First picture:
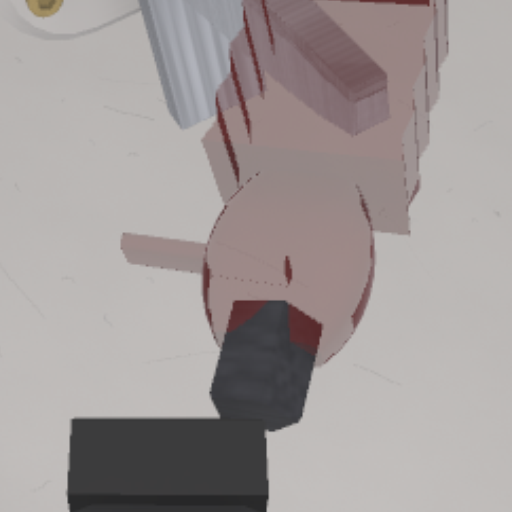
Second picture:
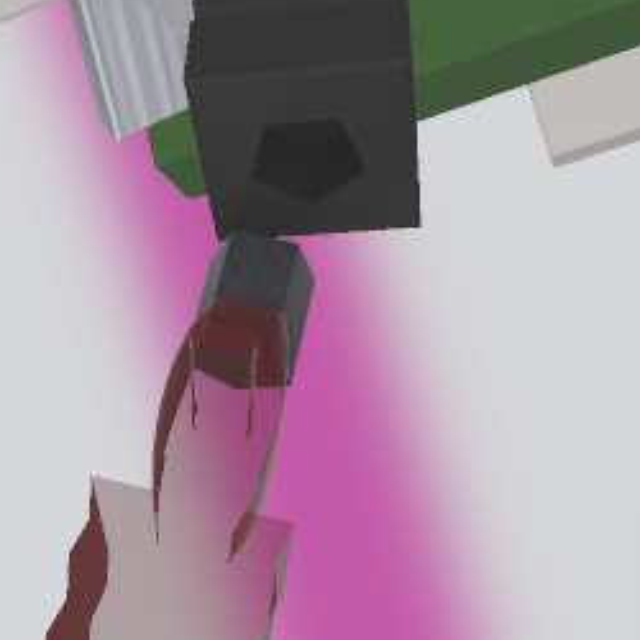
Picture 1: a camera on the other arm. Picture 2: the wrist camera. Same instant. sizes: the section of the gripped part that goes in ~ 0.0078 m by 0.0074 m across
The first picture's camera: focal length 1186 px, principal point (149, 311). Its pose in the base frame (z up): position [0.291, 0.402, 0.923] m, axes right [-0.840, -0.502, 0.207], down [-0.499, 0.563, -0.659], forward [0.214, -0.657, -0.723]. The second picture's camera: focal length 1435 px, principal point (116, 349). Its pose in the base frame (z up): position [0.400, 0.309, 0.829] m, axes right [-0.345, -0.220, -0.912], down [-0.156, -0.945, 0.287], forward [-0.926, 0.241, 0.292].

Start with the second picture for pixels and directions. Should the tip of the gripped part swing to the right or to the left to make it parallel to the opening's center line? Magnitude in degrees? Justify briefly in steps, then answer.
Tip at (264, 257)
20 mm back along its center line: (199, 514)
If it were straight, that would be at (251, 481)
The difference has a component of 52.8 px to the left
At about 15.32 px/mm, that's 52.8 / 15.32 = 3.4 mm
Its back end leans asin(3.4 / 20) = 10° that way, so its tip points to the right
=> left, 10°
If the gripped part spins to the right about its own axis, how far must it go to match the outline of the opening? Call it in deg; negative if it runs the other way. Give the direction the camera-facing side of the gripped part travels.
-11
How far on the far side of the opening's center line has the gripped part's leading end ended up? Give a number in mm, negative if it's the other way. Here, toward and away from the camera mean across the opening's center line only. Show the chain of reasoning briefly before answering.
The second picture: tip at (264, 257), opening at (306, 159)
The first picture: tip at (252, 414), opening at (167, 460)
Let g be the gap along the axis, d the offset away from the second picture's camera, and s the offset to the right in the second picture
s ≈ -2.6 mm
In the second picture it looks 7.1 mm out along the axis: 0.66 g + 0.75 d + 0.01 s = 7.1
In the first picture it looks 7.0 mm across the axis (right is positive): 0.99 d + 0.15 s = 7.0
Solving: g = 2.3 mm, d = 7.5 mm
=> 7.5
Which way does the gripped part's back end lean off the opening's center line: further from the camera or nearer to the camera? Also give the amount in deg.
further, 17°
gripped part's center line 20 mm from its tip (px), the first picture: (304, 206)
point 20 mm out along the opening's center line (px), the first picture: (168, 271)
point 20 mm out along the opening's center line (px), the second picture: (299, 380)
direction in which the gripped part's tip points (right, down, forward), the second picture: [0.26, -0.89, 0.38]
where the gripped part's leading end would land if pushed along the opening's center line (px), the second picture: (265, 235)
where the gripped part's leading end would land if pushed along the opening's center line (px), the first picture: (253, 439)
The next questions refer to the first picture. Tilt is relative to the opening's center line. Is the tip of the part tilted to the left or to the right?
The tip is tilted to the left.
